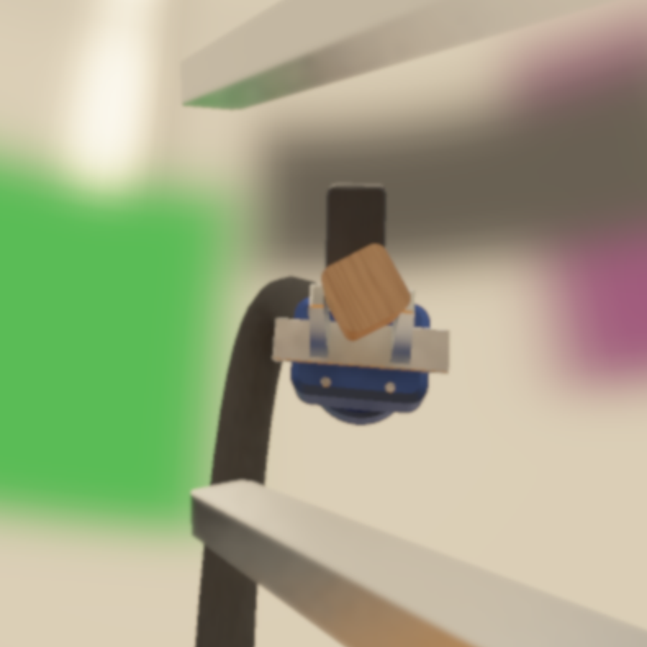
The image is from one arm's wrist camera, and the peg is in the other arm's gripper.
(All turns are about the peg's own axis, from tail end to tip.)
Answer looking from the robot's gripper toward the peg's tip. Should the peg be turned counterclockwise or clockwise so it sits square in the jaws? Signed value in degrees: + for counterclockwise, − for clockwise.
+31
